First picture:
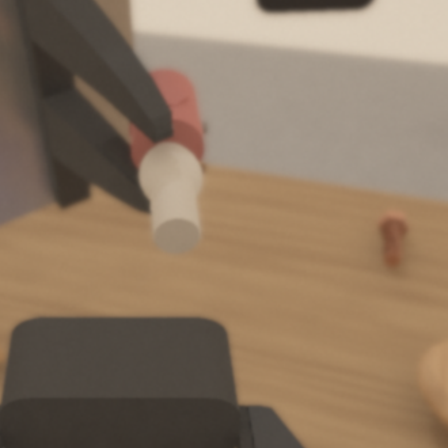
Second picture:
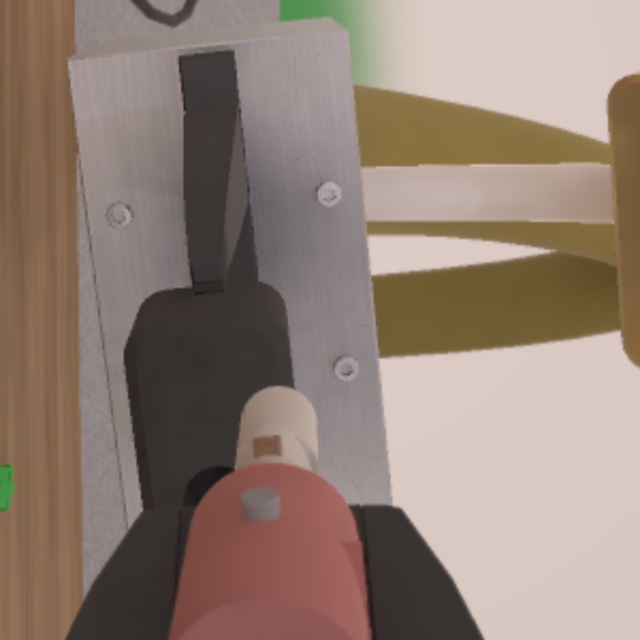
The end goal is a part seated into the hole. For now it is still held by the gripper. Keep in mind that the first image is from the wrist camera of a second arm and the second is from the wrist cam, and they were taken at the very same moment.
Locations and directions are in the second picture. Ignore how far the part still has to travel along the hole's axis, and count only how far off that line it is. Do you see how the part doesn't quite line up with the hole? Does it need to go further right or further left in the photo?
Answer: It needs to go further left.
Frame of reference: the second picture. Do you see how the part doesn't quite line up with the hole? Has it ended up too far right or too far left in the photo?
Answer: It's ended up too far right.
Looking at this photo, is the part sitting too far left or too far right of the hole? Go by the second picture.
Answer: It's sitting too far right.
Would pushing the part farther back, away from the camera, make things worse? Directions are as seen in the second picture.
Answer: No
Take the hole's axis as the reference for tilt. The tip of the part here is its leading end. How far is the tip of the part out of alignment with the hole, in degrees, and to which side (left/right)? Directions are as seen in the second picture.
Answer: 2 degrees, right
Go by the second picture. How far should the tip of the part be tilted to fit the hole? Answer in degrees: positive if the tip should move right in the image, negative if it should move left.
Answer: -2°
